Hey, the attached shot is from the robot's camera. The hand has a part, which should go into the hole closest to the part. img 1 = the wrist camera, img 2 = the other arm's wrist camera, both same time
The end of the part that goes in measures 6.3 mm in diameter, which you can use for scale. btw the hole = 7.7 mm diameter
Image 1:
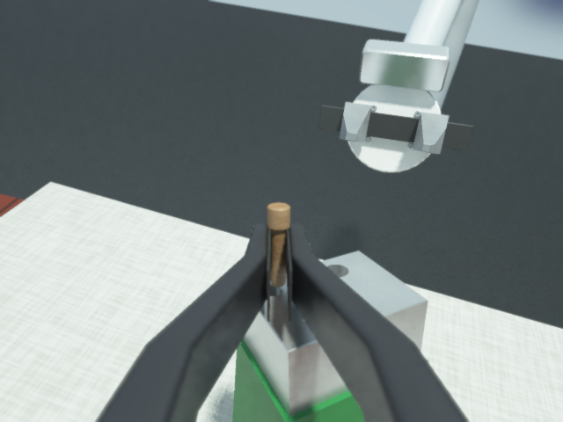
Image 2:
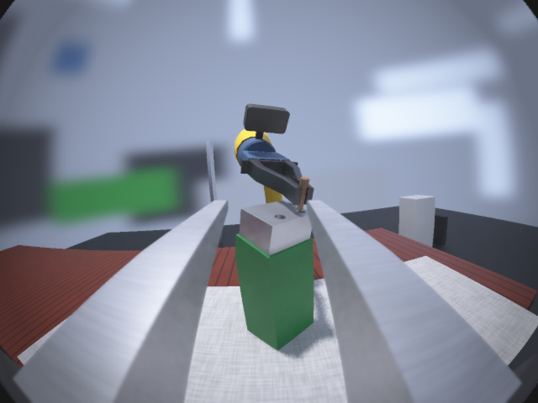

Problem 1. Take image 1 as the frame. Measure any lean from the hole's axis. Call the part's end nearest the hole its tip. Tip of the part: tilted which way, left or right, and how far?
2° to the left
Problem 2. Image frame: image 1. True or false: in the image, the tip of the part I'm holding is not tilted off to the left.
False
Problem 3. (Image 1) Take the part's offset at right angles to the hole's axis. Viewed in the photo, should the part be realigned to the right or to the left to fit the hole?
Left
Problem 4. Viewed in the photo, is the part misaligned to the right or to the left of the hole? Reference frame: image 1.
Right
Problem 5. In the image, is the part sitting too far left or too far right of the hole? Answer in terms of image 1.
Right
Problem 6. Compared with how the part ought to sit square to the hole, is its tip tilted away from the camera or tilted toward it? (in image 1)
Toward it
